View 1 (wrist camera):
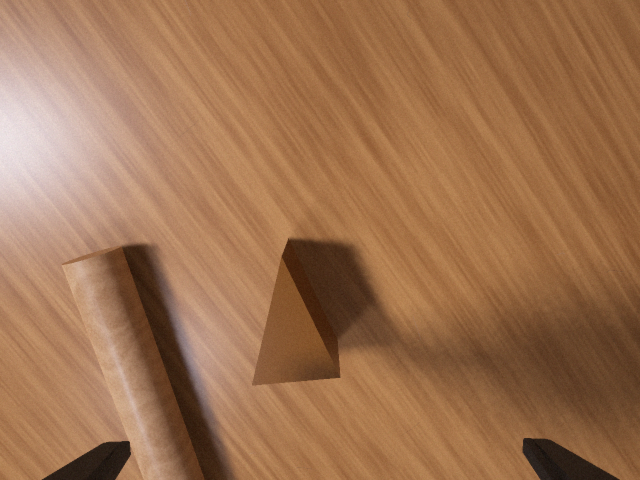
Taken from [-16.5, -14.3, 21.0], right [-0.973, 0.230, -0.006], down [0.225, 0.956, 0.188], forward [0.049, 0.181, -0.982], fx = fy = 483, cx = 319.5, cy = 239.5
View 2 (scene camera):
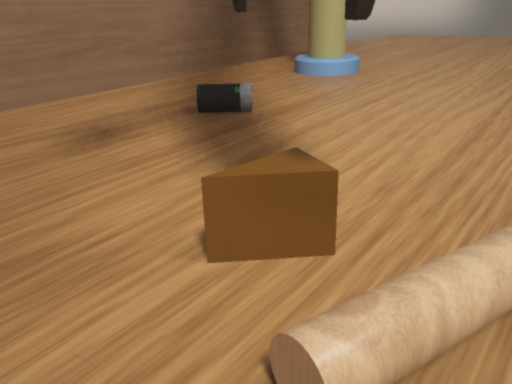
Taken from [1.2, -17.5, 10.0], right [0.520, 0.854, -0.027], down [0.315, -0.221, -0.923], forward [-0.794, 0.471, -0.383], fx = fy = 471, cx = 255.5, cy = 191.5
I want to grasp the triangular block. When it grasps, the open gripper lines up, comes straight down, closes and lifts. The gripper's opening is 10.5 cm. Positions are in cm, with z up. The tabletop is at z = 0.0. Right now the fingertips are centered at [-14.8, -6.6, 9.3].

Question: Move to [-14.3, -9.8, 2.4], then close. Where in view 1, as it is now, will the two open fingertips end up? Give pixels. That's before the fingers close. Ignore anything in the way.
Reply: [161, 274] and [426, 272]

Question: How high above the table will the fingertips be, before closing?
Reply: 2.4 cm

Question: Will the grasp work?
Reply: Yes.

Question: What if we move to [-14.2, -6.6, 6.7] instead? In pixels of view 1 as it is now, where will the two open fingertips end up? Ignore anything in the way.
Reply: [145, 402] and [472, 399]

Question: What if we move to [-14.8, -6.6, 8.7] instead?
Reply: [139, 434] and [513, 431]

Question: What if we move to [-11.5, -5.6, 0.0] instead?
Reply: [147, 359] and [373, 357]

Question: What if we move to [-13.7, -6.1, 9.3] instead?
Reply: [96, 471] and [483, 468]

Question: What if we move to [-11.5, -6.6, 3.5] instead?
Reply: [109, 373] and [377, 371]
